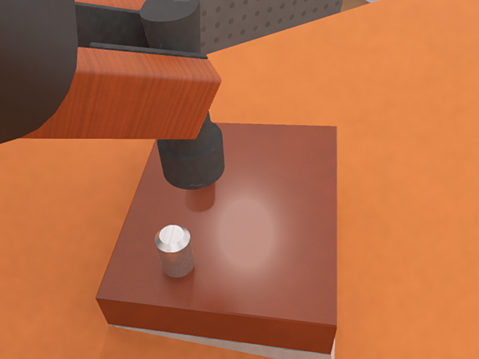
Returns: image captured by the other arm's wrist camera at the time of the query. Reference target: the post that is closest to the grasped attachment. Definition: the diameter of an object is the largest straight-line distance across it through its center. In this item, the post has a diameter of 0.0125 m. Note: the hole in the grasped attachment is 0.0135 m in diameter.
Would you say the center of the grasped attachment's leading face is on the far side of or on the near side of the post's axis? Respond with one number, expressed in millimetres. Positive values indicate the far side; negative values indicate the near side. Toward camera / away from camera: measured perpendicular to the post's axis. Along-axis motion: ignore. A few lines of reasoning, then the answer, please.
Leading end at [193, 168], post at [171, 234]
Gap along the axis ≈ 24.6 mm
Pushed straight on, it lands at [201, 219]
Its miss has a component of 9.6 px to the far side
Scale that way ≈ 2.15 px/mm
Offset = 9.6 / 2.15 = 4.5 mm
Answer: 4.5
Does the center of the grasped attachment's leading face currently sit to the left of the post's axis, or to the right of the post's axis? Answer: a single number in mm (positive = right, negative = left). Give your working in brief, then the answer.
Leading end at [193, 168], post at [171, 234]
Gap along the axis ≈ 24.6 mm
Pushed straight on, it lands at [201, 219]
Its miss has a component of 32.1 px right
Scale that way ≈ 2.84 px/mm
Offset = 32.1 / 2.84 = 11.3 mm
Answer: 11.3
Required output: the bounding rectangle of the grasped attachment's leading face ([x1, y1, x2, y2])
[163, 148, 224, 190]
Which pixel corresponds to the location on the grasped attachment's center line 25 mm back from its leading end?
[184, 102]
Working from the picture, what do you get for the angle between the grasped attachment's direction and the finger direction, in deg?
66
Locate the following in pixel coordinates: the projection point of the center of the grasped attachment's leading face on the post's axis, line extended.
[160, 184]
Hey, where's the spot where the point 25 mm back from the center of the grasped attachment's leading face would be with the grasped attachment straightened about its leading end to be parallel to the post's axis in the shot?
[184, 102]
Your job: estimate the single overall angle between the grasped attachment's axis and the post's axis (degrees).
0
